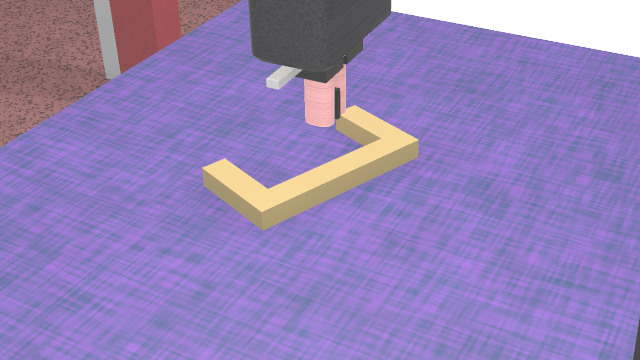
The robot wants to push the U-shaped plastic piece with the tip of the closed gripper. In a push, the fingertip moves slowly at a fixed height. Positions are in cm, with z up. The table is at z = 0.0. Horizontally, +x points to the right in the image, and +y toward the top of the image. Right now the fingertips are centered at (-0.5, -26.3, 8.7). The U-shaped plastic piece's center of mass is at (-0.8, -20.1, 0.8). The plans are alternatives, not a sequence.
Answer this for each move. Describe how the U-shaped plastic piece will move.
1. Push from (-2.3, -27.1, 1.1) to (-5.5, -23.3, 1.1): It slides, and turns clockwise by about 20° (seen from above).
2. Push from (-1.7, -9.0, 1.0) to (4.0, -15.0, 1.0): It slides, and turns clockwise by about 25° (seen from above).
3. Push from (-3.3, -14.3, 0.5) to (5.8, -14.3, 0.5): It slides, and turns clockwise by about 30° (seen from above).
